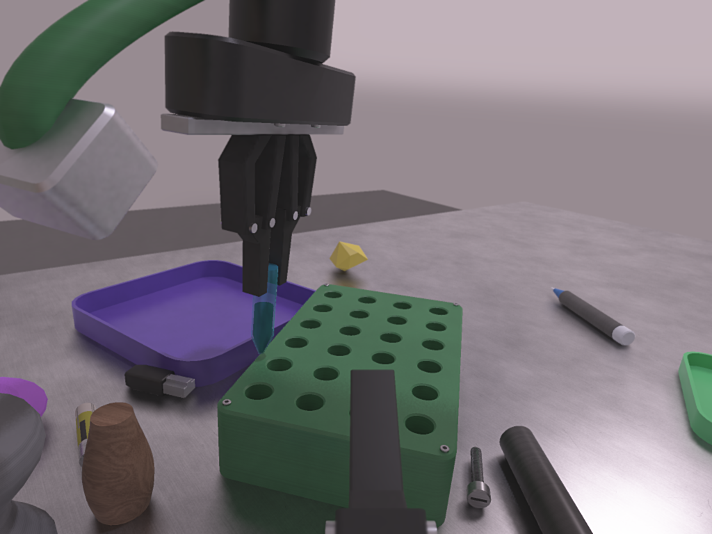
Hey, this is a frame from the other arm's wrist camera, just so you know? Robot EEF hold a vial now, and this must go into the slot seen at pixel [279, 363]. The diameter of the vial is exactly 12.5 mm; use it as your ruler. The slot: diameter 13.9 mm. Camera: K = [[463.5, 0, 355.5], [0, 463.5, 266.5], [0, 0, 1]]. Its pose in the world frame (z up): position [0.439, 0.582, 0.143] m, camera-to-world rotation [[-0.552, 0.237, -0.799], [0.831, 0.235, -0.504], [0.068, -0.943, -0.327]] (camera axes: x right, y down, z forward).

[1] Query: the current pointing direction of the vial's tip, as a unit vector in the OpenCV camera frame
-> [-0.12, 0.94, 0.32]

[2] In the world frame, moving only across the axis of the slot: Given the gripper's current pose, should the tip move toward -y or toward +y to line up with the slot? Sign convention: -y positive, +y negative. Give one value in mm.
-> -13.3

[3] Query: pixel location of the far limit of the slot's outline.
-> (279, 357)

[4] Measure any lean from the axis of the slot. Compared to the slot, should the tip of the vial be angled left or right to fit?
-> Right.

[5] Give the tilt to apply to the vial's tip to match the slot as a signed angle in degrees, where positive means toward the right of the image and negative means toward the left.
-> +3°

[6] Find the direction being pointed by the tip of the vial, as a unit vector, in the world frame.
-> [0.03, -0.04, -1.00]

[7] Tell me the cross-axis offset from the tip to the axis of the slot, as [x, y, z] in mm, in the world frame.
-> [-0.7, 13.3, 0.0]

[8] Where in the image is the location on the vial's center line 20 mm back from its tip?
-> (263, 321)

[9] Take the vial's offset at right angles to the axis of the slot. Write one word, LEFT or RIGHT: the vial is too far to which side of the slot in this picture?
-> LEFT

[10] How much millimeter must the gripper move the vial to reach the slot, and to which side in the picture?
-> 10.2 mm to the right

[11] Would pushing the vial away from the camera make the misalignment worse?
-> Yes

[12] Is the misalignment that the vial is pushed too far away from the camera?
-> Yes

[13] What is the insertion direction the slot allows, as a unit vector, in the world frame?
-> [0.00, 0.00, -1.00]

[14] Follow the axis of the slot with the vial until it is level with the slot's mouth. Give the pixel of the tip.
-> (261, 356)

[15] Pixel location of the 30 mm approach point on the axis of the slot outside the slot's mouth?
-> (280, 315)

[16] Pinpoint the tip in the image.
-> (261, 353)

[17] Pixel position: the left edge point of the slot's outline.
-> (266, 364)
